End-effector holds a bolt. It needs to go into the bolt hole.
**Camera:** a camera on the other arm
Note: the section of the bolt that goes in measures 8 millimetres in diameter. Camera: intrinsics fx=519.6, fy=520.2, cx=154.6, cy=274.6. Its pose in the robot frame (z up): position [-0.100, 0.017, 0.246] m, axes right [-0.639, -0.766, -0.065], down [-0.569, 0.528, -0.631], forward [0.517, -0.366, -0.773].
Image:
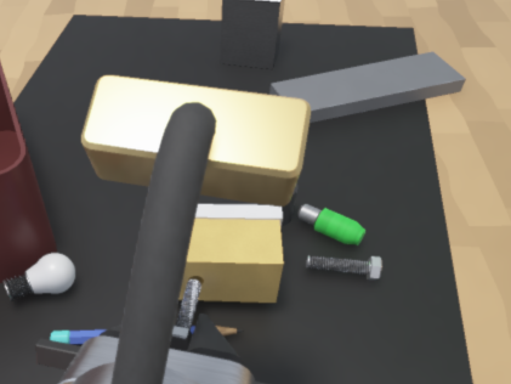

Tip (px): (194, 284)
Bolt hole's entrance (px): (196, 280)
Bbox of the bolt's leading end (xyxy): [187, 279, 201, 289]
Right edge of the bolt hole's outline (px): (203, 281)
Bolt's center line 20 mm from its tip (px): (187, 312)
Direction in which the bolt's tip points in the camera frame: [0.24, -0.70, 0.67]
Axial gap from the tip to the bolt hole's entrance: 2.2 mm
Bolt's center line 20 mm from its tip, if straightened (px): (192, 315)
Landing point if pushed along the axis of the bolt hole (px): (194, 281)

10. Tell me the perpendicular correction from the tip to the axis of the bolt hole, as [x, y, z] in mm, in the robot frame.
[-0.6, -0.6, 0.4]

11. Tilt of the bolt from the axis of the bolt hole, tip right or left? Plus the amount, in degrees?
8.5° right

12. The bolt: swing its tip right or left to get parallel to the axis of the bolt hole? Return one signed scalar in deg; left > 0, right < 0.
8.5

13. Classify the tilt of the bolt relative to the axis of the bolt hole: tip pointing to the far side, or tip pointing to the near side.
Far side

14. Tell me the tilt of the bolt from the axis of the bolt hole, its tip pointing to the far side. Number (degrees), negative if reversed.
5.2

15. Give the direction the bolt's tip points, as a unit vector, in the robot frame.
[0.60, -0.80, -0.09]

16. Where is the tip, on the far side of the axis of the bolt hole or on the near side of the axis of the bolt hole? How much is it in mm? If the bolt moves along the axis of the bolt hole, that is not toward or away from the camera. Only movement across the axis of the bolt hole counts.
0.4 mm to the far side

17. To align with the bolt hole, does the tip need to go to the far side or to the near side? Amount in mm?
0.4 mm to the near side
